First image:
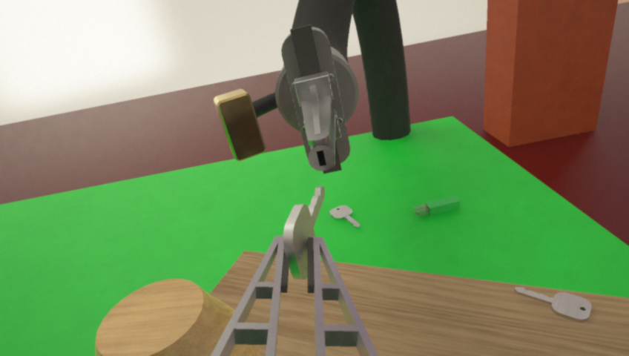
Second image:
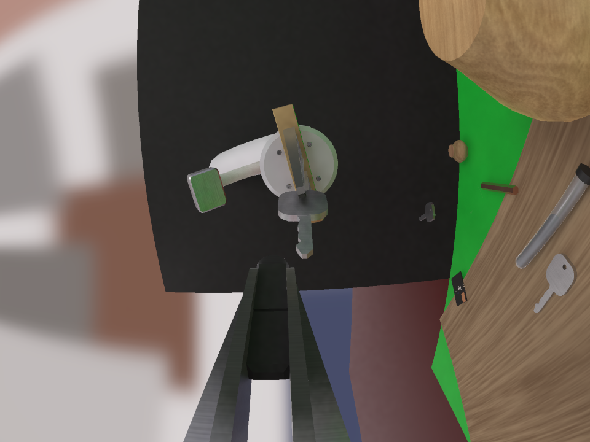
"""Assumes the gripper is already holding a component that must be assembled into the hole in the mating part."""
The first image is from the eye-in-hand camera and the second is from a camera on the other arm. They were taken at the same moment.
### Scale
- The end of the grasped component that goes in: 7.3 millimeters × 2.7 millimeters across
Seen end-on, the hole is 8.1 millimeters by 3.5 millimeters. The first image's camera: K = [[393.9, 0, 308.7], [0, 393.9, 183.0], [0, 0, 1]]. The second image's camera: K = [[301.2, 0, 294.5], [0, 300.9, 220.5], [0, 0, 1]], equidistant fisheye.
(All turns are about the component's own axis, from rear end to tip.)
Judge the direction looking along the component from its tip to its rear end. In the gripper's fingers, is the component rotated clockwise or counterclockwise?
Clockwise
